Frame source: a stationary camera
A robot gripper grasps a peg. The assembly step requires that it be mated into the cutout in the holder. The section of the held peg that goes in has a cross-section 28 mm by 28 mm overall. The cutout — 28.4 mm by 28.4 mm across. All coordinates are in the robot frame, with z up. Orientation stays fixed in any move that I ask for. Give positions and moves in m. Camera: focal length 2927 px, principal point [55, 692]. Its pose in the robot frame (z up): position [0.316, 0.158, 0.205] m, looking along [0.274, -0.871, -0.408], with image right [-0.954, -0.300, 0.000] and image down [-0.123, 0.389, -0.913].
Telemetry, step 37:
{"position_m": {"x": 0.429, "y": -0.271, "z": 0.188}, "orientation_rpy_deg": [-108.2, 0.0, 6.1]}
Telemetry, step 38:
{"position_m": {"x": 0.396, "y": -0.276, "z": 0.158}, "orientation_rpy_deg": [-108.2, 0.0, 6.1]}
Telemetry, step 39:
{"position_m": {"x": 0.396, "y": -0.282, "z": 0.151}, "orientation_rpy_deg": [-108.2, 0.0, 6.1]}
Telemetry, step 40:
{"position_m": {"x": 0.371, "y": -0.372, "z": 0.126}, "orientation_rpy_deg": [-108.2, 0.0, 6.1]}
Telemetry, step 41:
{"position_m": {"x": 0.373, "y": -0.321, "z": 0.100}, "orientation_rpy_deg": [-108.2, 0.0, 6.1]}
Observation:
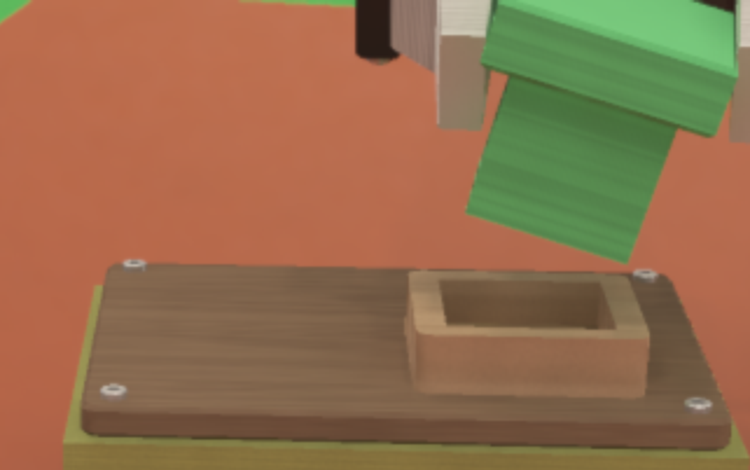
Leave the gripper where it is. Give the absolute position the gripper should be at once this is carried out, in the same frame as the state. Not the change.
{"x": 0.373, "y": -0.321, "z": 0.100}
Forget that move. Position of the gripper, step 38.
{"x": 0.396, "y": -0.276, "z": 0.158}
